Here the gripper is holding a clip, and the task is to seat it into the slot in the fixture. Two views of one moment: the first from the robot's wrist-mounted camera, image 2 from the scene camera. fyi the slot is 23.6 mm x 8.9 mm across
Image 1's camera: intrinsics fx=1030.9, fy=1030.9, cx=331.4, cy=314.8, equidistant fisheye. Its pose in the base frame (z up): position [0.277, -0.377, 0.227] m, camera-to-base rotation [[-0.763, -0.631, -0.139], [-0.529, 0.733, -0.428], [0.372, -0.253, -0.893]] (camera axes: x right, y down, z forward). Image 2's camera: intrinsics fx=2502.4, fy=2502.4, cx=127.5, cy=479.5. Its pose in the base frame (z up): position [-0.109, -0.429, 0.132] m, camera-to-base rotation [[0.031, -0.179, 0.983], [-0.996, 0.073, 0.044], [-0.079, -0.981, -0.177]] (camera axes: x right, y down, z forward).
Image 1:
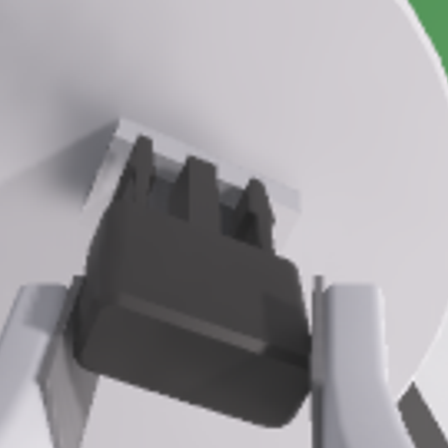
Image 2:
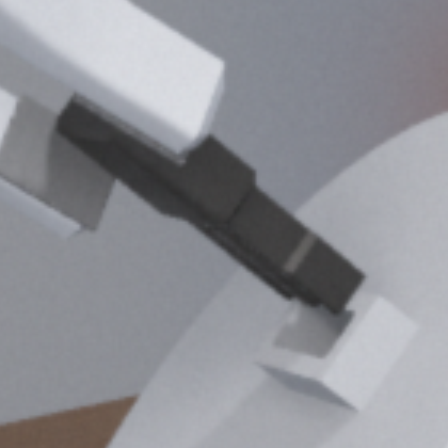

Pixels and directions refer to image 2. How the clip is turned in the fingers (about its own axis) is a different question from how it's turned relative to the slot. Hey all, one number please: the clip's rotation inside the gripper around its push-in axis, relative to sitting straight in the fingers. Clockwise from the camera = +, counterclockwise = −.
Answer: 27°
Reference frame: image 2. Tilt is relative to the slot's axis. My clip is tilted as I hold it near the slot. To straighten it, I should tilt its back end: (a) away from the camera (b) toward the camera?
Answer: a
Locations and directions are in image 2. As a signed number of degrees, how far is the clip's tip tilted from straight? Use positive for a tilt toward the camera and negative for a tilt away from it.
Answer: -4°
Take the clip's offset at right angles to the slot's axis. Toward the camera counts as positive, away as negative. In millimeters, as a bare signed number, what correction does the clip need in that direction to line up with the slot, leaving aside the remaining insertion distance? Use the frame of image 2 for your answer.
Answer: 3.1
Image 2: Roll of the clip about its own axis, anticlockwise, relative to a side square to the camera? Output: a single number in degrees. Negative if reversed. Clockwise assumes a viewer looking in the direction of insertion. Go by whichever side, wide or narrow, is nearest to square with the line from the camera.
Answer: 10
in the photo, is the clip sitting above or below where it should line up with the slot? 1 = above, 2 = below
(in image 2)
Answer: 1
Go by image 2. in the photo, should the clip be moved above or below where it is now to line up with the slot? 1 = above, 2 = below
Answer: 2
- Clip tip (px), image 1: (192, 180)
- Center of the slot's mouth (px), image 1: (188, 218)
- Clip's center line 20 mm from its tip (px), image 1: (193, 244)
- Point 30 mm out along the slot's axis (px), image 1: (172, 319)
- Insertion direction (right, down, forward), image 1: [-0.06, -0.51, 0.86]
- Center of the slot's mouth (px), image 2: (312, 329)
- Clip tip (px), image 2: (325, 288)
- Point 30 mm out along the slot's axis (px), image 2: (166, 216)
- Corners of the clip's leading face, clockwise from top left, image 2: (312, 261), (367, 275), (339, 316), (285, 300)
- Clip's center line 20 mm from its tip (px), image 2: (233, 213)
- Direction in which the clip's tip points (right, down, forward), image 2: [0.74, 0.54, 0.40]
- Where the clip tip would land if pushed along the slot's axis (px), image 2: (332, 293)
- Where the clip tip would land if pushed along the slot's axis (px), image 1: (192, 176)
